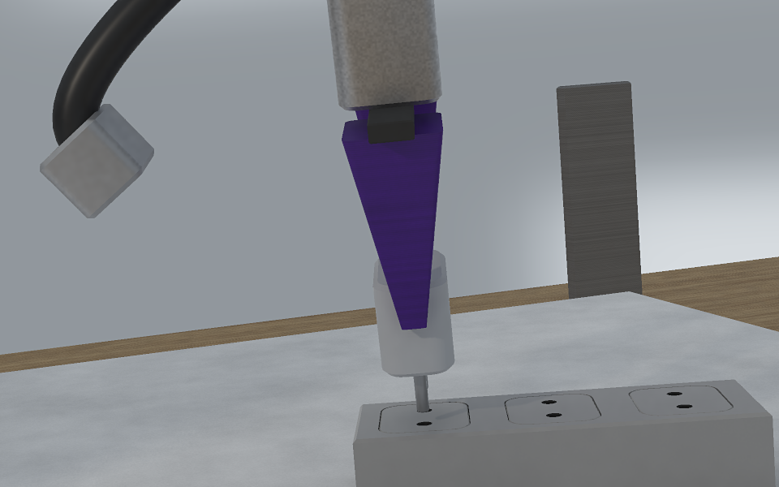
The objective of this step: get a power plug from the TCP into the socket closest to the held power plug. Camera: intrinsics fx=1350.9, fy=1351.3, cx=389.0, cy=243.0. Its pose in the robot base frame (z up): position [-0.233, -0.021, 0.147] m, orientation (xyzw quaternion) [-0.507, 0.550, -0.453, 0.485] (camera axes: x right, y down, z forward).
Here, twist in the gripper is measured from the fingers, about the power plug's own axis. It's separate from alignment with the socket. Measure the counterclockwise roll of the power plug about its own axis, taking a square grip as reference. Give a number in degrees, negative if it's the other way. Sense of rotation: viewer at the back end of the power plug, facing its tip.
0
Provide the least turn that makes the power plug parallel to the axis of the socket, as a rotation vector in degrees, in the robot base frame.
[2, 10, 0]
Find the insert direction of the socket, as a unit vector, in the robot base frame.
[0.00, 0.00, -1.00]
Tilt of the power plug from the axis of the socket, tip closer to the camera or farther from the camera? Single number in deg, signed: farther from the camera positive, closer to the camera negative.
10
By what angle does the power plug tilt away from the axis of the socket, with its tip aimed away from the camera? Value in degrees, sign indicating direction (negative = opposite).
10
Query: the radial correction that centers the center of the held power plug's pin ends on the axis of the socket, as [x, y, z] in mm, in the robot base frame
[0.0, -0.1, 0.0]
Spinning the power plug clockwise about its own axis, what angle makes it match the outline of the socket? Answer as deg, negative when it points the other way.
0
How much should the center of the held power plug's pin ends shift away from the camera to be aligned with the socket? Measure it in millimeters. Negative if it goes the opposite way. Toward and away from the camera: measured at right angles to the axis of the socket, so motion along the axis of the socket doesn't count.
0.0
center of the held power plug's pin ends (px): [422, 399]
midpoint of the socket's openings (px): [424, 417]
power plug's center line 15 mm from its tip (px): [418, 360]
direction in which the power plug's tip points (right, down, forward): [0.10, 0.95, 0.29]
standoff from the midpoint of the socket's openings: 6.4 mm
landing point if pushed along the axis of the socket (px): [424, 417]
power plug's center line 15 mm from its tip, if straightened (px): [419, 358]
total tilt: 10°
